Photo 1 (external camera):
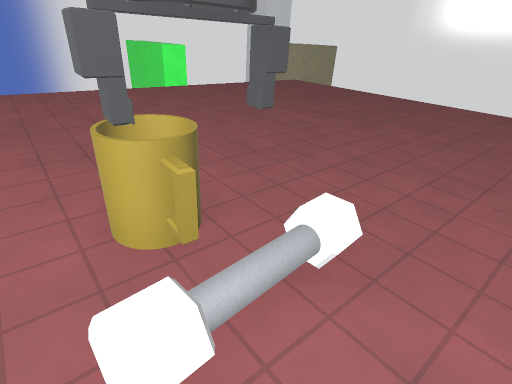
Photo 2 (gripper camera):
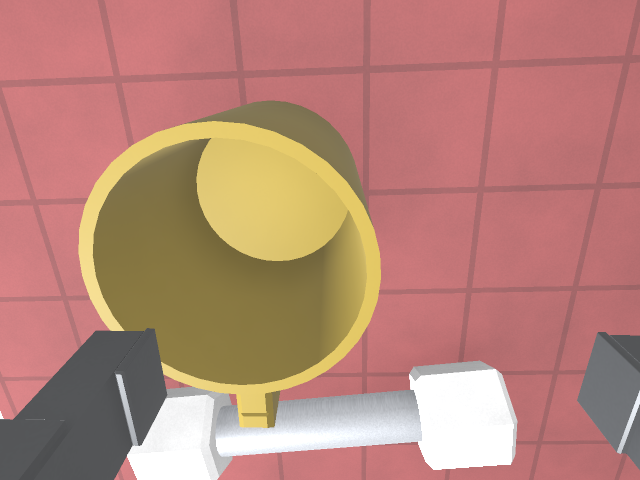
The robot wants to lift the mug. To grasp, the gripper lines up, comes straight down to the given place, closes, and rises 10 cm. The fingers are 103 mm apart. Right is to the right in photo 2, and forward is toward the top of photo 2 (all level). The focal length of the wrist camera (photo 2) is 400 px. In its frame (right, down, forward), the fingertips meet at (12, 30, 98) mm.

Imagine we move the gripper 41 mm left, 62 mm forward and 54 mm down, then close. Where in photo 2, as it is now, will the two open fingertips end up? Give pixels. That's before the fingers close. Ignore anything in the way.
(69, 88) and (397, 85)

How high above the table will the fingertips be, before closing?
43 mm

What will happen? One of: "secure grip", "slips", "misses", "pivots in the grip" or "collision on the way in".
slips
